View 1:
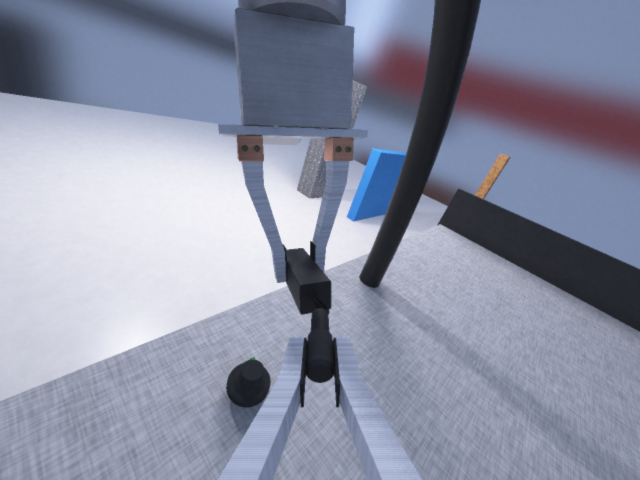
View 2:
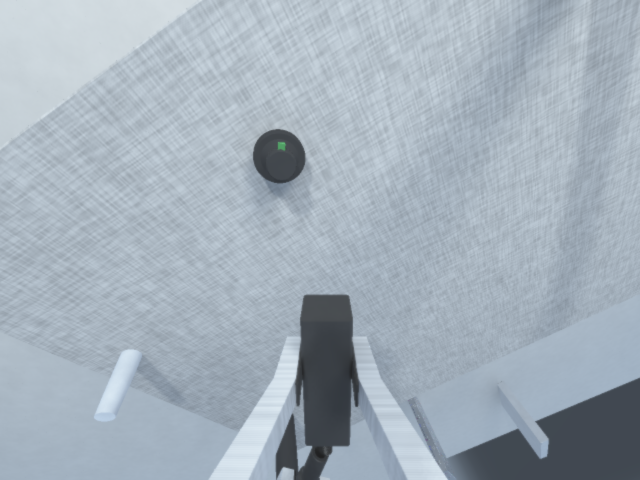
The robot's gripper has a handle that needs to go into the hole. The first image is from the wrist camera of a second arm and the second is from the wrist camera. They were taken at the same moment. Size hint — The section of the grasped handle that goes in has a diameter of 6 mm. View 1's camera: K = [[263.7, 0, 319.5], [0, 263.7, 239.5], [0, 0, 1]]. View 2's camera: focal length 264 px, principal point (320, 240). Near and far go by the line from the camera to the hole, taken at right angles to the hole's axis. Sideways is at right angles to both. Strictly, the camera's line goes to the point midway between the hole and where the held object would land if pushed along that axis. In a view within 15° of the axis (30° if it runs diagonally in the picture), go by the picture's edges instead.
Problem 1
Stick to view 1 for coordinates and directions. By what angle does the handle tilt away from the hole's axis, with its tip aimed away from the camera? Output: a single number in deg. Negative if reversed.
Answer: 1
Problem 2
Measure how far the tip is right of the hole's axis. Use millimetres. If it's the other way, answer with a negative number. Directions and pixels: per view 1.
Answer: 3.5
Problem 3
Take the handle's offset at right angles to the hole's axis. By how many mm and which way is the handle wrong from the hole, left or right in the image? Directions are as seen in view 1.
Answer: 3.5 mm right
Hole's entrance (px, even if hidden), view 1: (320, 315)
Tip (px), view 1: (325, 313)
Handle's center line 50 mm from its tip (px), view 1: (304, 279)
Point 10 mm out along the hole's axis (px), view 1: (320, 306)
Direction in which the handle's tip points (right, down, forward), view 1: [0.32, 0.29, -0.90]
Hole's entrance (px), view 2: (320, 451)
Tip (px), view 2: (327, 450)
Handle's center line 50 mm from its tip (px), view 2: (327, 381)
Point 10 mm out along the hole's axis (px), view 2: (325, 439)
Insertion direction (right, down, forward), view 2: [-0.30, 0.91, 0.28]
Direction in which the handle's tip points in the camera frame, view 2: [0.01, 0.95, 0.30]
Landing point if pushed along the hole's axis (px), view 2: (326, 453)
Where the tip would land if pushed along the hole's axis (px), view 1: (325, 315)
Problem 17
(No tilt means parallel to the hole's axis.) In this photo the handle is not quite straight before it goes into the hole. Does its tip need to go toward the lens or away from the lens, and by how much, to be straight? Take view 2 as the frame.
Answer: Toward the lens, 8°
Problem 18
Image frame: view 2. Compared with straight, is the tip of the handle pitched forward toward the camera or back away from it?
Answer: The tip is pitched back away from the camera.
